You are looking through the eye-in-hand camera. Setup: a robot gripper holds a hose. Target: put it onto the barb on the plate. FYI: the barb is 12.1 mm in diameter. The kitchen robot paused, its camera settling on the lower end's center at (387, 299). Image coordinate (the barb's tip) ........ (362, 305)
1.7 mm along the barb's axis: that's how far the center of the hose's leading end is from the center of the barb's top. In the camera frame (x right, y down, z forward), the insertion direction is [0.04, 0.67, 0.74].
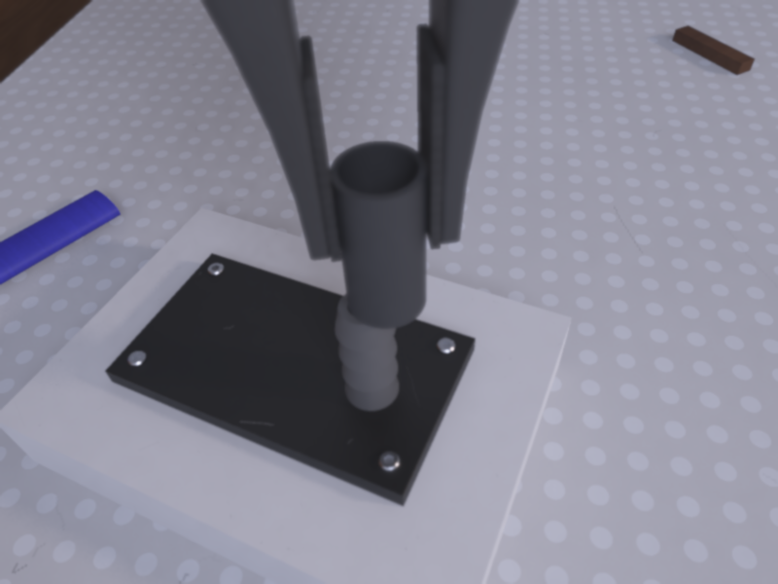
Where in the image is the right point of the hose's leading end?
(426, 295)
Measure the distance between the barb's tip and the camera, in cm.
11.8 cm
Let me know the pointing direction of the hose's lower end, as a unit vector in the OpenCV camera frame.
[0.04, 0.67, 0.74]
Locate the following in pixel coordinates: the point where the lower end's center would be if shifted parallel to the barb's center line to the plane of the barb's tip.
(387, 304)
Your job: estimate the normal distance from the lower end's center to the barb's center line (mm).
4.7
